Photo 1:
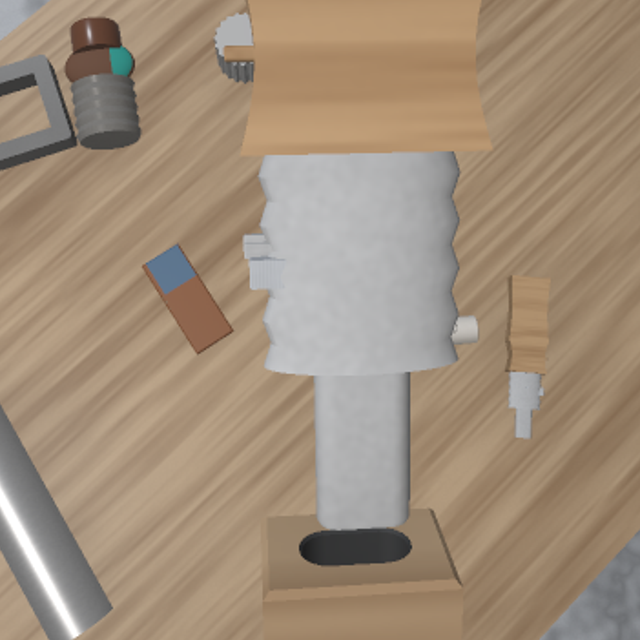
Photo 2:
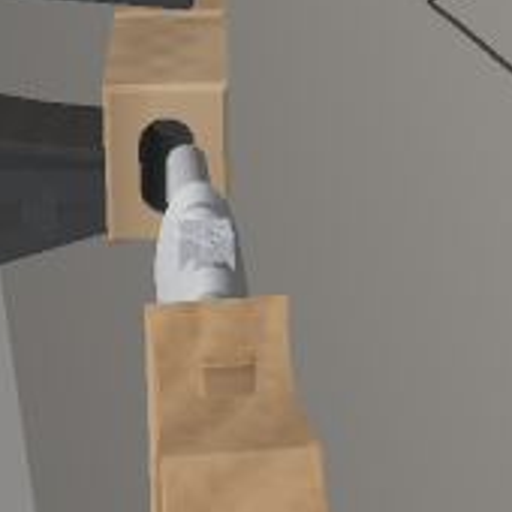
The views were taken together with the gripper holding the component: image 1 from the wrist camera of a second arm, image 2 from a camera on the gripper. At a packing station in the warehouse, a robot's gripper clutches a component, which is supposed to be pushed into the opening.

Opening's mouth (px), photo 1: (355, 546)
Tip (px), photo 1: (363, 518)
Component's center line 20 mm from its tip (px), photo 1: (360, 199)
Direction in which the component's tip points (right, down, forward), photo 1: [0.02, 0.98, 0.17]
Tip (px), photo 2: (186, 183)
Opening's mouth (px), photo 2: (167, 166)
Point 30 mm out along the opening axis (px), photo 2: (148, 507)
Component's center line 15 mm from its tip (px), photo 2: (205, 324)
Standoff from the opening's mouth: 1.0 mm
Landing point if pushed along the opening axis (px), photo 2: (187, 175)
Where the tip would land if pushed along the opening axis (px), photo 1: (363, 533)

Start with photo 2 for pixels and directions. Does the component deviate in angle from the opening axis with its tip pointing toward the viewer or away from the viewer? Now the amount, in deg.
0.5° away

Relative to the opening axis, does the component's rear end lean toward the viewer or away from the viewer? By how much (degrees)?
0.5° toward

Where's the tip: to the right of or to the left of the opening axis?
Right

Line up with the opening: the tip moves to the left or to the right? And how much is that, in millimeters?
1.3 mm left

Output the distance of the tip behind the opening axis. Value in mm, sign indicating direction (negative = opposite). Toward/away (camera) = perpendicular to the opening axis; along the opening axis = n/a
0.6
